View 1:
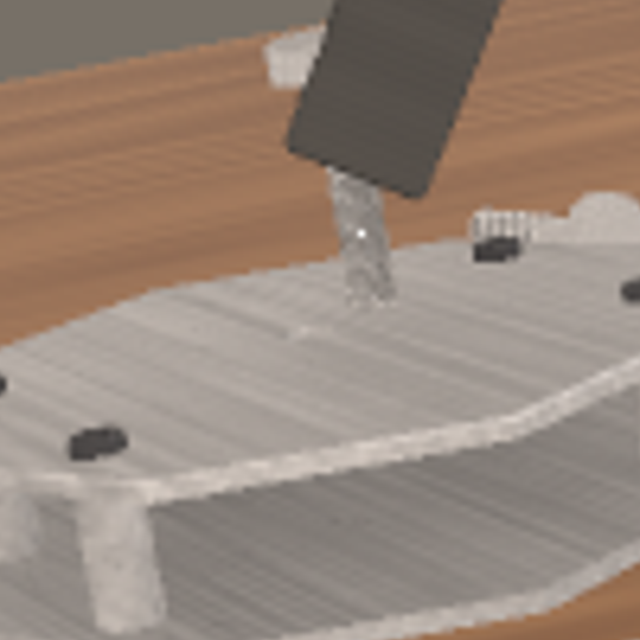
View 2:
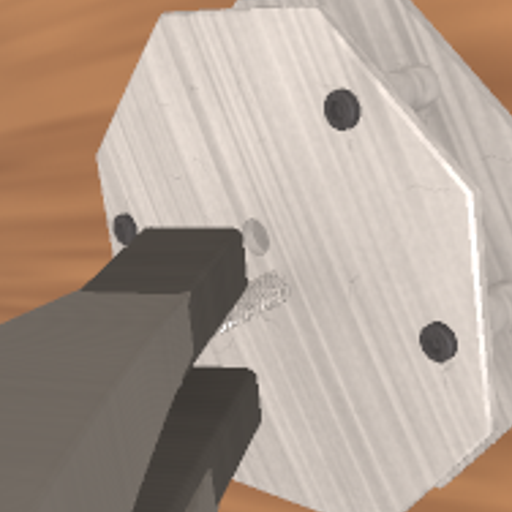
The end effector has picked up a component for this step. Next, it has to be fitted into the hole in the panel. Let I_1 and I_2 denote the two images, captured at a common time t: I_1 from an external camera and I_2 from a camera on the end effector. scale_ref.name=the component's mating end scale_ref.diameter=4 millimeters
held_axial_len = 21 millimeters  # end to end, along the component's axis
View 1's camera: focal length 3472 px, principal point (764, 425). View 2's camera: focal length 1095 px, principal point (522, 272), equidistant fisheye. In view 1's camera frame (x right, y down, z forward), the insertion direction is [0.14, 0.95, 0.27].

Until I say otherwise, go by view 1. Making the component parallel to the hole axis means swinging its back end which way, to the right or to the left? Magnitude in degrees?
0°
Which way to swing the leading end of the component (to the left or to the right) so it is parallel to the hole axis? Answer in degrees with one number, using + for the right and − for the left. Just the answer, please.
0
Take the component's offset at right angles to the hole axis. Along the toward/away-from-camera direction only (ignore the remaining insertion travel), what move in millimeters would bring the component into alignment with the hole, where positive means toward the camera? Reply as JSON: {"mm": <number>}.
{"mm": -4}
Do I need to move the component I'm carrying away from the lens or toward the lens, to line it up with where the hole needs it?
I need to move it away from the lens.
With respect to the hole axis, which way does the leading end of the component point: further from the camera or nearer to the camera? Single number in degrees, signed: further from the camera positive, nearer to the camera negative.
1
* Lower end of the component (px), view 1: (374, 302)
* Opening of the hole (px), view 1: (307, 332)
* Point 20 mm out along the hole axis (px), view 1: (261, 81)
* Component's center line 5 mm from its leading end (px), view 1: (363, 239)
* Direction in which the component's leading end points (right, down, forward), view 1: [0.13, 0.95, 0.29]
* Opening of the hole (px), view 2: (255, 237)
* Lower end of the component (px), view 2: (278, 286)
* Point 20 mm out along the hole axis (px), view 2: (118, 293)
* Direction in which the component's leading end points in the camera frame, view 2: [0.54, -0.33, 0.77]
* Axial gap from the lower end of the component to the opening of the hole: 2 mm
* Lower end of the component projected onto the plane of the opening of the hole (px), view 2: (293, 279)
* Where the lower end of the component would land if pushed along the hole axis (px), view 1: (379, 333)
